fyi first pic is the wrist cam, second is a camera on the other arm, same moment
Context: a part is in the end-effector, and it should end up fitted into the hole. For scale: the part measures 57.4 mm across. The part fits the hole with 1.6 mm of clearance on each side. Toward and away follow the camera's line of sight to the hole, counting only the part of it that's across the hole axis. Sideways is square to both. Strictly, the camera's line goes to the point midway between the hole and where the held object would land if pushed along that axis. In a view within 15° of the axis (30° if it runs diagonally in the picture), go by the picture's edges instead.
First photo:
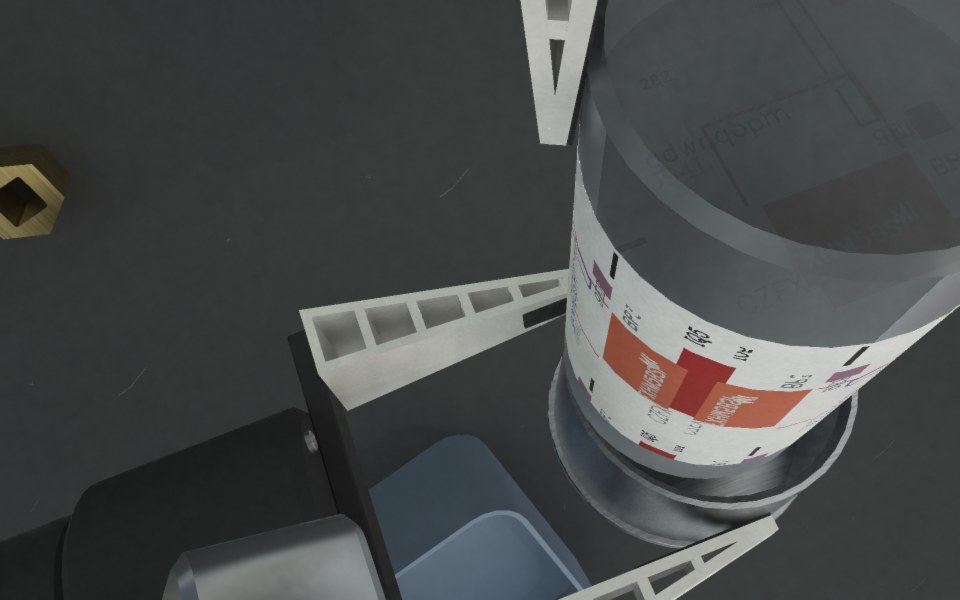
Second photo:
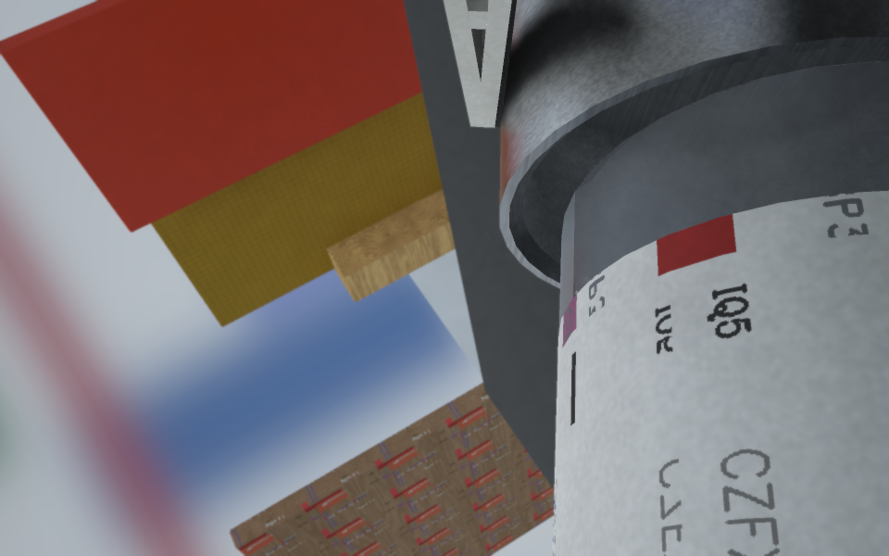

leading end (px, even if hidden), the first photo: (690, 353)
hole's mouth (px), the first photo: (710, 363)
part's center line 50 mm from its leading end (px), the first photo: (737, 258)
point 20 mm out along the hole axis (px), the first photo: (733, 325)
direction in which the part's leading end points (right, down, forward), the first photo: [0.06, 0.39, 0.92]
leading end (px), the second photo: (800, 223)
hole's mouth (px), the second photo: (760, 217)
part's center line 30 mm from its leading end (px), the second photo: (838, 467)
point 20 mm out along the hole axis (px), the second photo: (782, 367)
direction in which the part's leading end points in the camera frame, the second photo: [0.09, -0.87, 0.49]
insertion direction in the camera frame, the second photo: [0.04, -0.91, 0.41]
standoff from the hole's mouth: 0.003 m
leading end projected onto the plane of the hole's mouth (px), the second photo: (796, 202)
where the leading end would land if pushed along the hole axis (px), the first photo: (687, 358)
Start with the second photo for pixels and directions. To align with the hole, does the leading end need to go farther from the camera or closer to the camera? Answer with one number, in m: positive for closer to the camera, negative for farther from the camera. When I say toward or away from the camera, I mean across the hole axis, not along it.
-0.003
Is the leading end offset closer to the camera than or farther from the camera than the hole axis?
closer
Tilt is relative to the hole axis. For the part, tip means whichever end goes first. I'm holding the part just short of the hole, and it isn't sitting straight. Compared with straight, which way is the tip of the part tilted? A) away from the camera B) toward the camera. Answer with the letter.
A
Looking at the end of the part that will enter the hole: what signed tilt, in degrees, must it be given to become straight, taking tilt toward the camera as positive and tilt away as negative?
6°
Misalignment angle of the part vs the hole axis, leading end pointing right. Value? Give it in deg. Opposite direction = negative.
1
